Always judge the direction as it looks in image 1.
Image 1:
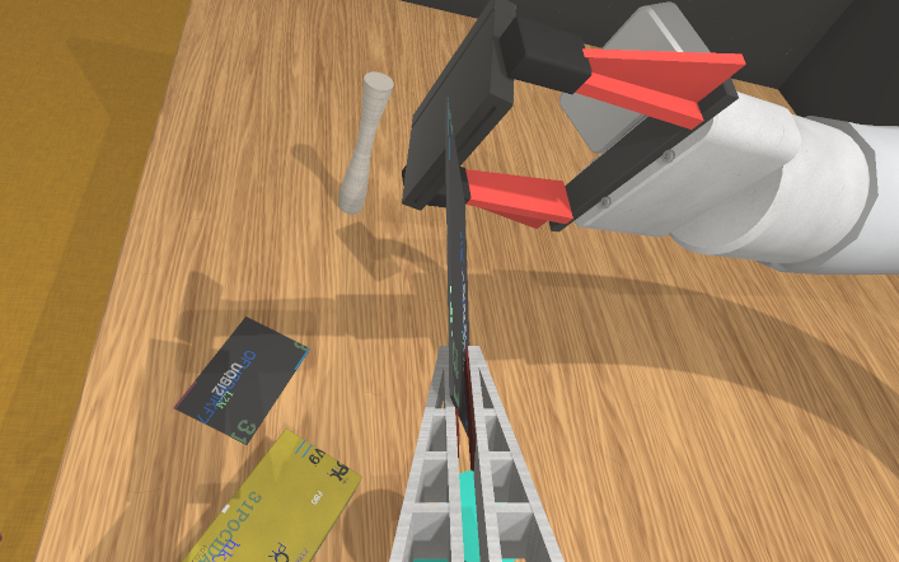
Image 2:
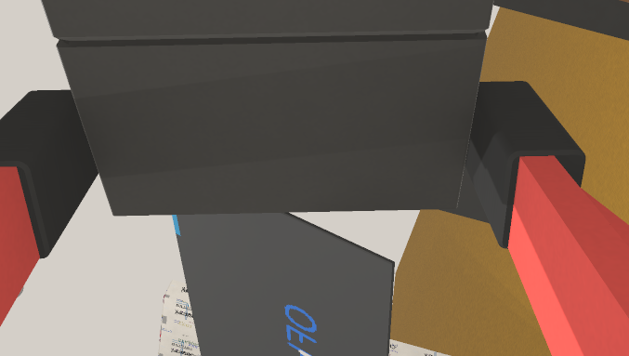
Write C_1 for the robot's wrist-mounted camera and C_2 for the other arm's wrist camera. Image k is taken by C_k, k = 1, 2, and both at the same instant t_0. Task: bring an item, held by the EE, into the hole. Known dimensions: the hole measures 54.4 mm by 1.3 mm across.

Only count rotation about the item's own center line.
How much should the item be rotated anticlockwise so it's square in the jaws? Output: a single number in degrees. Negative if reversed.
-9
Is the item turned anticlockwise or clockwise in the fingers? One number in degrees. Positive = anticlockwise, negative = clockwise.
+9
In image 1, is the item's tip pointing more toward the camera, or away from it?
Away
